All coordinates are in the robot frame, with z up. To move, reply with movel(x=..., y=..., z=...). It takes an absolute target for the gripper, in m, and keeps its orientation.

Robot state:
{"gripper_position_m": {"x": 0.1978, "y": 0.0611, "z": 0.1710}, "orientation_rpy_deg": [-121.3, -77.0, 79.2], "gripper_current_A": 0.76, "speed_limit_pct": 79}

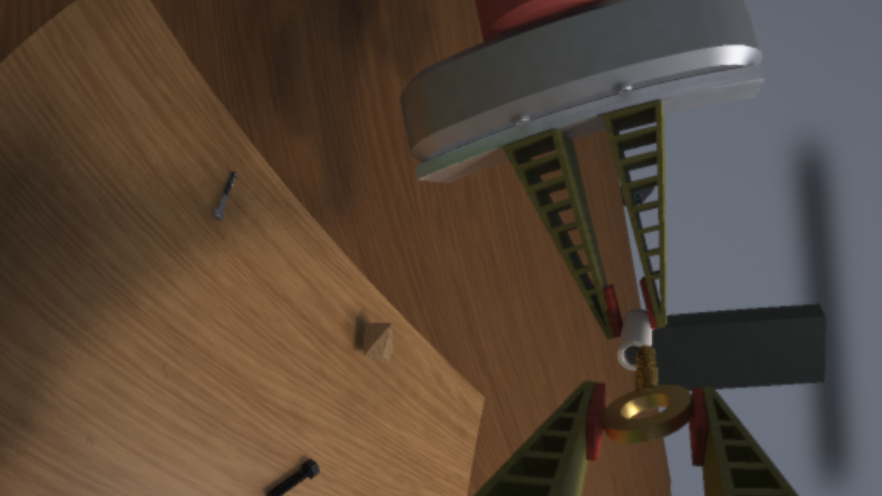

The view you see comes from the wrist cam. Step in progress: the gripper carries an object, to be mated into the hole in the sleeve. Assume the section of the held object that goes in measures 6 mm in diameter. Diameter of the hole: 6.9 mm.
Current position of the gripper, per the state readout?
{"x": 0.1978, "y": 0.0611, "z": 0.1710}
